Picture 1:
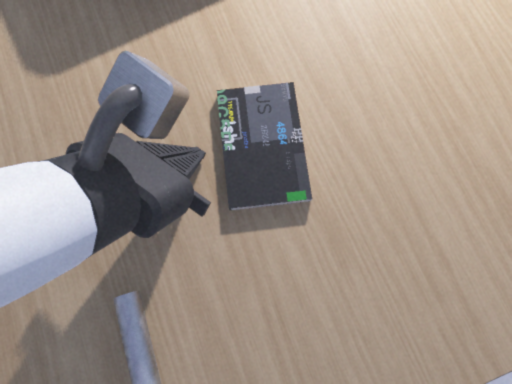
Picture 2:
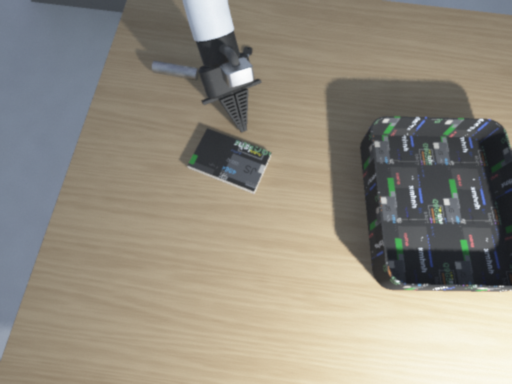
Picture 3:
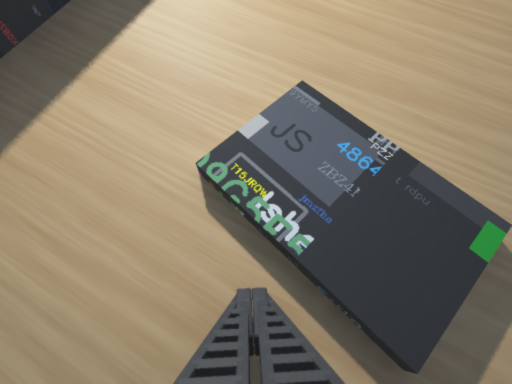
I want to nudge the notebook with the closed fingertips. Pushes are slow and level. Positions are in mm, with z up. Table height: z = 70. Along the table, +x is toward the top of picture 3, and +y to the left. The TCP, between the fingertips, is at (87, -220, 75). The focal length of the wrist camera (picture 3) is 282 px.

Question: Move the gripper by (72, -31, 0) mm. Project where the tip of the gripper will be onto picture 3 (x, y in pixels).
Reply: (309, 155)

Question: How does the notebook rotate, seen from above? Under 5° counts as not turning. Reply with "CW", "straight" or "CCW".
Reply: CW

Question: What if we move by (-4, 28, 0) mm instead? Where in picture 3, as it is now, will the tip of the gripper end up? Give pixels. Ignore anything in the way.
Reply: (186, 305)

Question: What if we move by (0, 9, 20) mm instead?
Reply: (226, 290)
